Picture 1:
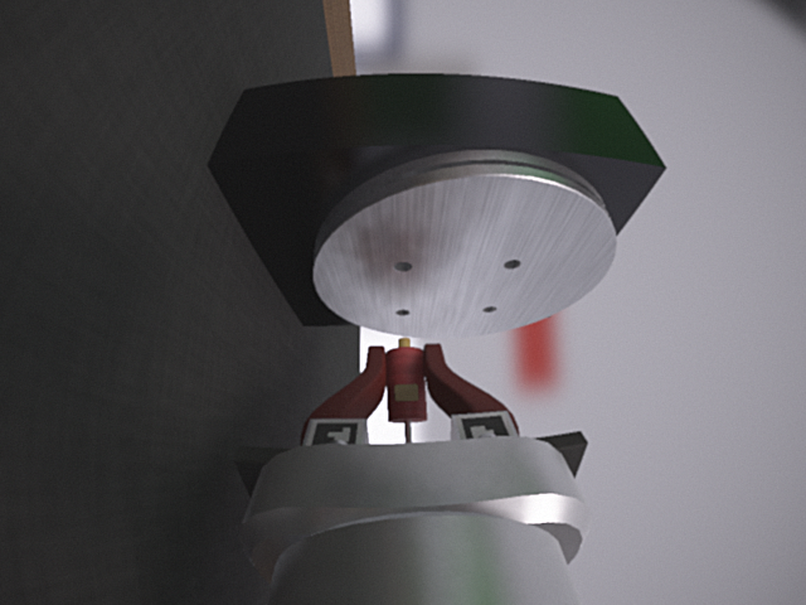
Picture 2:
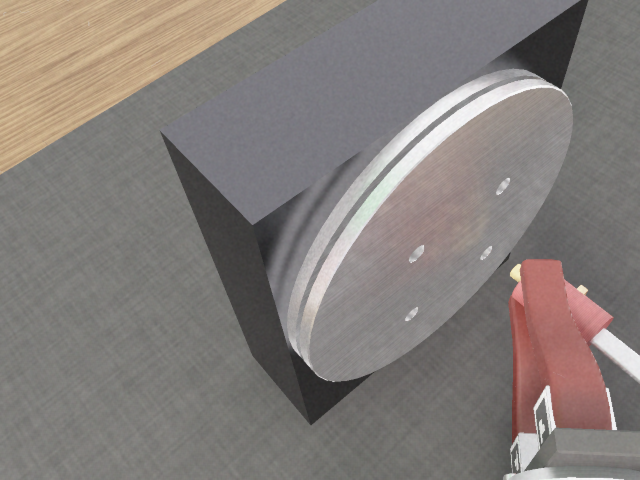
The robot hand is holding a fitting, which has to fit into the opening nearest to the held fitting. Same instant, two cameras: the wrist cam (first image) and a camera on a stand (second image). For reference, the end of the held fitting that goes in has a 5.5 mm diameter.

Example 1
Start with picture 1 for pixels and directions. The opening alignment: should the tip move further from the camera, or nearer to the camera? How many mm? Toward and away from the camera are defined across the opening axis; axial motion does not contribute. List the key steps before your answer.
Picture 1: tip at [404, 339], opening at [402, 312]
Picture 2: tip at [514, 269], opening at [486, 253]
Let g be the gap along the axis, d the offset away from picture 1's camera, and s the offset to the right in picture 1
s ≈ 0.0 mm
In picture 1 it looks 11.4 mm out along the axis: 0.91 g + 0.41 d = 11.4
In picture 2 it looks -1.7 mm across the axis (down is positive): -0.87 d - 0.49 s = -1.7
Solving: g = 11.6 mm, d = 2.0 mm
Final answer: nearer, 2.0 mm
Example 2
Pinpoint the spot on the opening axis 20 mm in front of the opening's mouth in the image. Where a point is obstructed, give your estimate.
[404, 356]
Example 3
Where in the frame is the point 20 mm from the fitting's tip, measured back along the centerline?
[405, 385]
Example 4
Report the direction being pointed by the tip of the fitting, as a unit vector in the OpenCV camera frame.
[-0.04, -0.90, 0.44]
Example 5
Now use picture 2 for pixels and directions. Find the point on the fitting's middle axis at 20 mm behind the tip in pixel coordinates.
[559, 305]
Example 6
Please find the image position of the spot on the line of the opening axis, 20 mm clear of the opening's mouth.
[529, 287]
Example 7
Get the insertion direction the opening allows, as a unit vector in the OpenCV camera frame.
[-0.63, -0.61, 0.48]
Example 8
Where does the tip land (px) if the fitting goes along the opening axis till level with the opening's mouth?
[490, 249]
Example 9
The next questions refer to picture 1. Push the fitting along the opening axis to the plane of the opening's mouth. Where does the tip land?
[403, 314]
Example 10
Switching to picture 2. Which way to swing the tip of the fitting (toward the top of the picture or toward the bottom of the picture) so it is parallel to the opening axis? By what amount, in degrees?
0 degrees
